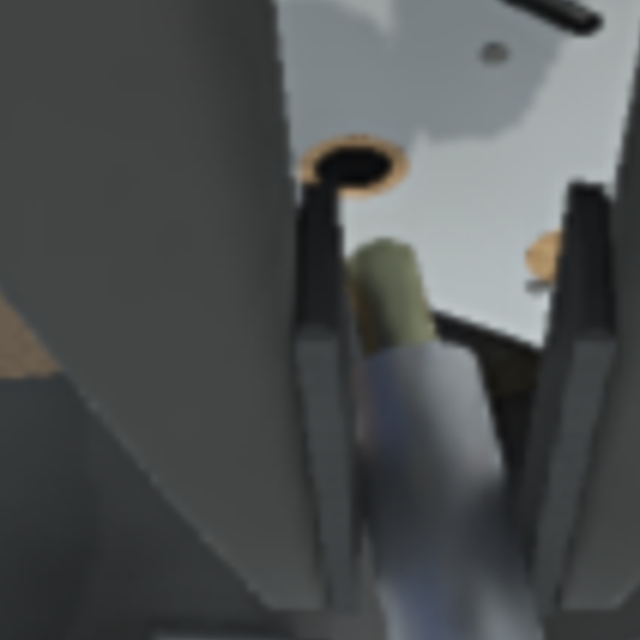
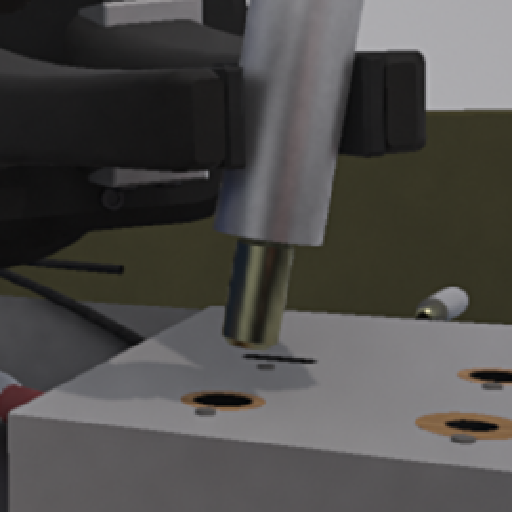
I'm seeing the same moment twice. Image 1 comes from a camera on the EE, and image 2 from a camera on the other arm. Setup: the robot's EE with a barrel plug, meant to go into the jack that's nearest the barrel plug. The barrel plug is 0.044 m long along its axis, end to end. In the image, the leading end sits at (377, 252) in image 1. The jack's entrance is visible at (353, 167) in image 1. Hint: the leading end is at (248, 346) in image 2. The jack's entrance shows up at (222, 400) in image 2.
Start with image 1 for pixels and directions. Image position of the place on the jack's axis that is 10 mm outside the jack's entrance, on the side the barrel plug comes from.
(359, 279)

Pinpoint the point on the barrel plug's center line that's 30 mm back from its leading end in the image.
(462, 623)

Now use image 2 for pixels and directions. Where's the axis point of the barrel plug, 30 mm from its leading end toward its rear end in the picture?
(299, 39)

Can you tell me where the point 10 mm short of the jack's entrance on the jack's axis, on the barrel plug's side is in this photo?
(224, 303)

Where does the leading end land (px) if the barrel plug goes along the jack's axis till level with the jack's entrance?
(246, 406)

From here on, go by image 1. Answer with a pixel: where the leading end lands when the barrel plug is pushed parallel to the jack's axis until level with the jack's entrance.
(373, 186)

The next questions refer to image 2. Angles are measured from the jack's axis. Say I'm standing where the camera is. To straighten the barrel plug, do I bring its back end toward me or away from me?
Toward

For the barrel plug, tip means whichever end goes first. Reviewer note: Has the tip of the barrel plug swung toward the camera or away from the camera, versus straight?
The tip has swung 2.6° toward the camera.

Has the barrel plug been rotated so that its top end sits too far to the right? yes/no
yes

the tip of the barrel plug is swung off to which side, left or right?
left

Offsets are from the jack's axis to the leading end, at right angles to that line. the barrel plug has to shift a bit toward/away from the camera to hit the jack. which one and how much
away, 2 mm

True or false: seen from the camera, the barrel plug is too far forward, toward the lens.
True

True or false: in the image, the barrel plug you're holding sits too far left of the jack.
False

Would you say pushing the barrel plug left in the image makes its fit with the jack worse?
No
